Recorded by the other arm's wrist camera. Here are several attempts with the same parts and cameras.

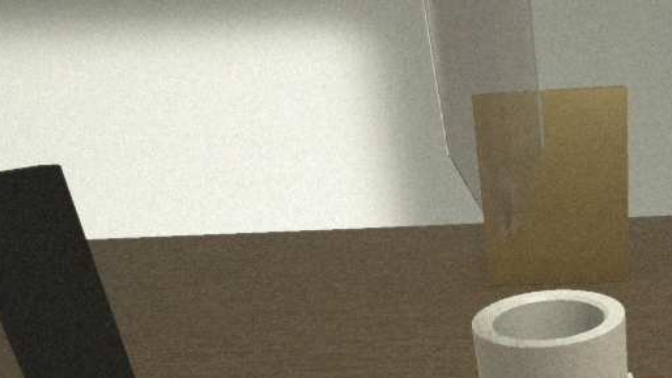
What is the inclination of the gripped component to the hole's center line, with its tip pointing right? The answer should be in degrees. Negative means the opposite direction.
1
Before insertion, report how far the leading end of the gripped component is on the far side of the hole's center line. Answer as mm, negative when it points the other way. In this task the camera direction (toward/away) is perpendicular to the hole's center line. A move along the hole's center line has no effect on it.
15
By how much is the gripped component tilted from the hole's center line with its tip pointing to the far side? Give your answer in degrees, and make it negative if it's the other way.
4
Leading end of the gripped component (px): (506, 232)
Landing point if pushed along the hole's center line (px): (513, 290)

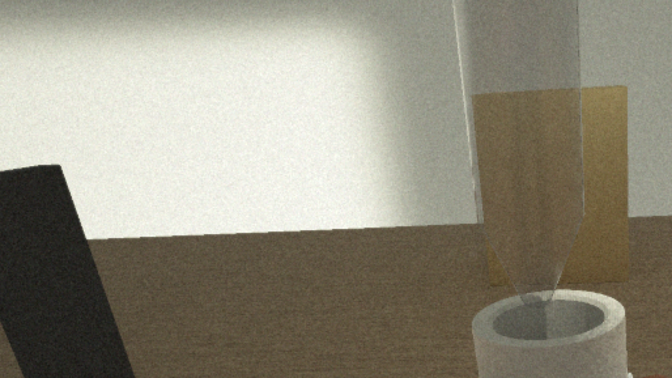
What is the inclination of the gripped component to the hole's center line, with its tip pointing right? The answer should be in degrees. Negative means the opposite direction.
-1
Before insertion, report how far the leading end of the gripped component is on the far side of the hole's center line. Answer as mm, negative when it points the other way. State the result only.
-1
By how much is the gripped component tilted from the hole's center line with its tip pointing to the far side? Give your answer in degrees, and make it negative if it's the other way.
4
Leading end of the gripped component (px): (537, 303)
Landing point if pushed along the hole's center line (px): (538, 318)

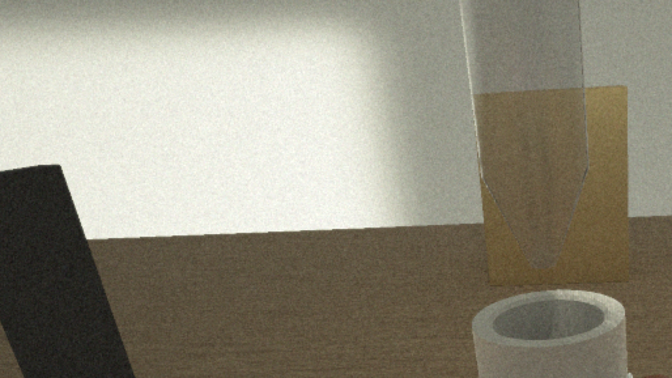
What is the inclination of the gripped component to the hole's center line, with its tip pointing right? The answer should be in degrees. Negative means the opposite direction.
0
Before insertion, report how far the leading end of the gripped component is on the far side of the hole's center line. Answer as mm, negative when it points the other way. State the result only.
0
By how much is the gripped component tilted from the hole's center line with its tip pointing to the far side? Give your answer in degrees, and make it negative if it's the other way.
0
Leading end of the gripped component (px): (543, 264)
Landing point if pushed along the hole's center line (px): (548, 315)

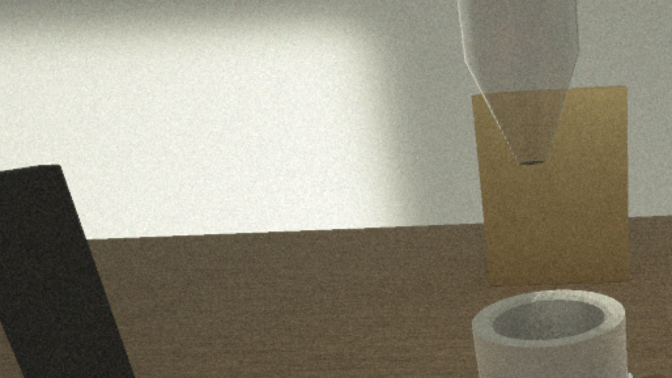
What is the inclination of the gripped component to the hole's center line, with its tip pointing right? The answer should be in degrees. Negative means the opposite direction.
0
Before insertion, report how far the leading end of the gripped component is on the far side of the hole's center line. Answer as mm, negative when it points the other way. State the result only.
1
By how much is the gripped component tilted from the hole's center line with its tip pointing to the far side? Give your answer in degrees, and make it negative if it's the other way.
0
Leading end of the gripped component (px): (532, 162)
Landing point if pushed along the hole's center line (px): (546, 314)

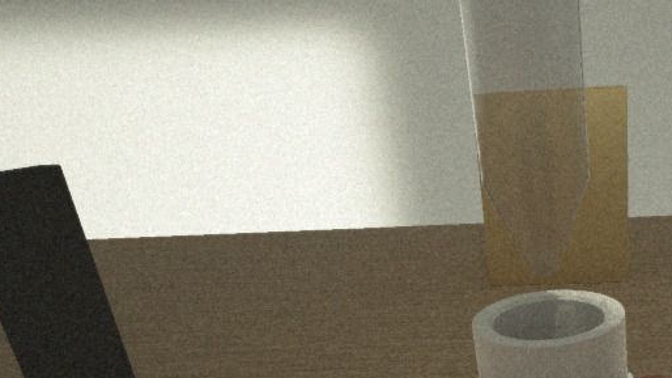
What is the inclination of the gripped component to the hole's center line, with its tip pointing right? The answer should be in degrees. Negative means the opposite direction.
0
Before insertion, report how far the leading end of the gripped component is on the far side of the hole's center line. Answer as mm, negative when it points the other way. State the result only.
0
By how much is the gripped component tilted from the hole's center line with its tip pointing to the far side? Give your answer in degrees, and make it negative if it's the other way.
0
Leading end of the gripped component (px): (544, 272)
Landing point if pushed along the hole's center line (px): (548, 315)

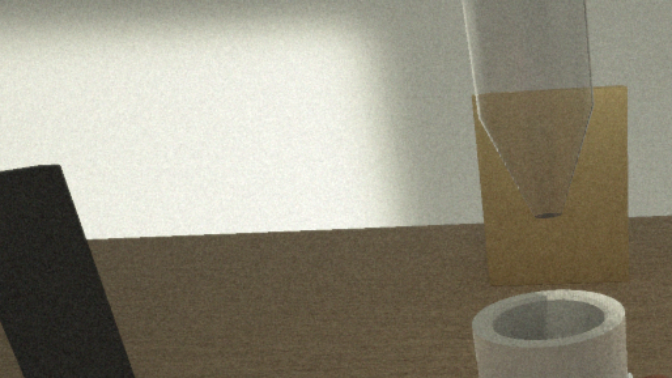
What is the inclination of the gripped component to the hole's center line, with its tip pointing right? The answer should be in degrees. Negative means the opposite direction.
1
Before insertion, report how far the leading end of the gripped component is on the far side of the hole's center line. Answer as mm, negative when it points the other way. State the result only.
-4
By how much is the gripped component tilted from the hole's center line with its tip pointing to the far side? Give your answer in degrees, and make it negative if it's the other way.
-2
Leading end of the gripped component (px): (548, 215)
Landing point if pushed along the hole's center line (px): (557, 322)

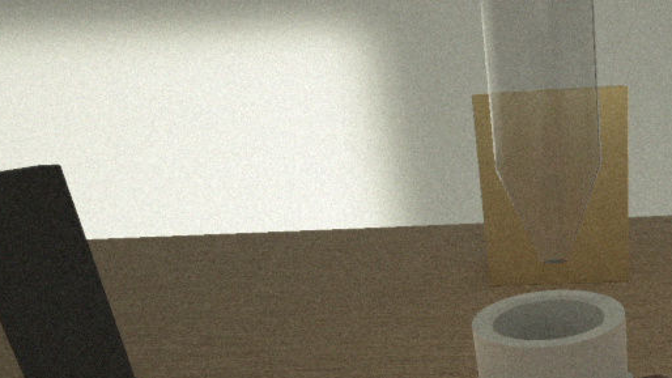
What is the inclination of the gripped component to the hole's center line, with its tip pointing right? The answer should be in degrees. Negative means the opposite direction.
-1
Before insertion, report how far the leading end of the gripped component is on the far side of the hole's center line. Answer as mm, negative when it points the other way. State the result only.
0
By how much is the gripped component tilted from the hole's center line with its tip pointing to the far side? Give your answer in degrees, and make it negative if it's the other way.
-8
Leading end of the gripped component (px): (554, 261)
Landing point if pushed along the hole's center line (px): (559, 313)

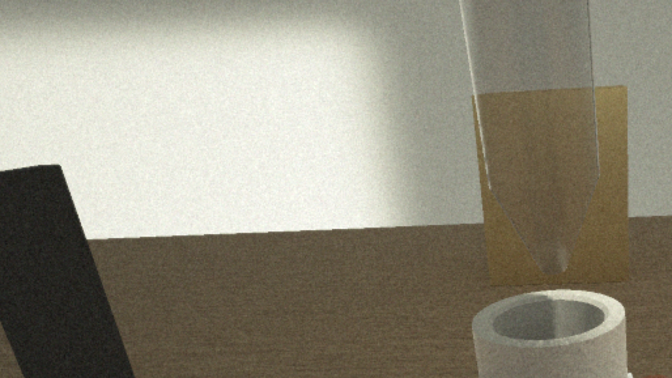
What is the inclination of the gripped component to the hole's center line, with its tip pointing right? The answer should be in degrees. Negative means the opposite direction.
1
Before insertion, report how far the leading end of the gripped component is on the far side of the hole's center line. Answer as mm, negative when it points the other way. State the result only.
-1
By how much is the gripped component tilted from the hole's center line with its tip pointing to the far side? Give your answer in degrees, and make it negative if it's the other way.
9
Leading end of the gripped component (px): (553, 268)
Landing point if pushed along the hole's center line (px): (557, 316)
